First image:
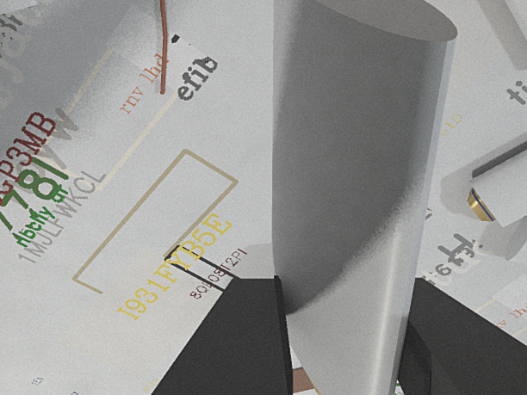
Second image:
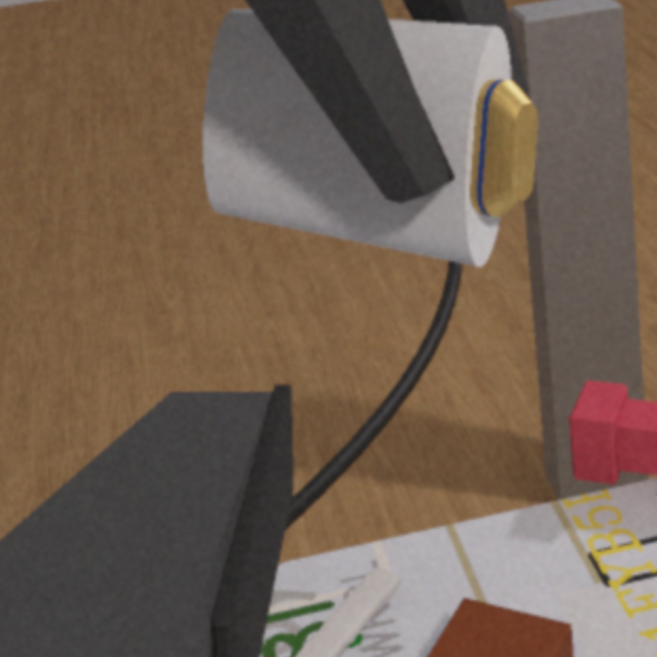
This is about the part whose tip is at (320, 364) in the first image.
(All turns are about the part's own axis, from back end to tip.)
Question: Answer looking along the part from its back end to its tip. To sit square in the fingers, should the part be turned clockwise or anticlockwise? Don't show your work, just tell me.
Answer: Clockwise

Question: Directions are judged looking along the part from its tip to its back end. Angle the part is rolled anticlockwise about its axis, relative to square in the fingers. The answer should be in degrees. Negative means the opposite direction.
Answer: -19

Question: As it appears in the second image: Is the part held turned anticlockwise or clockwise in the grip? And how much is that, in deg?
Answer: Clockwise, 19 degrees
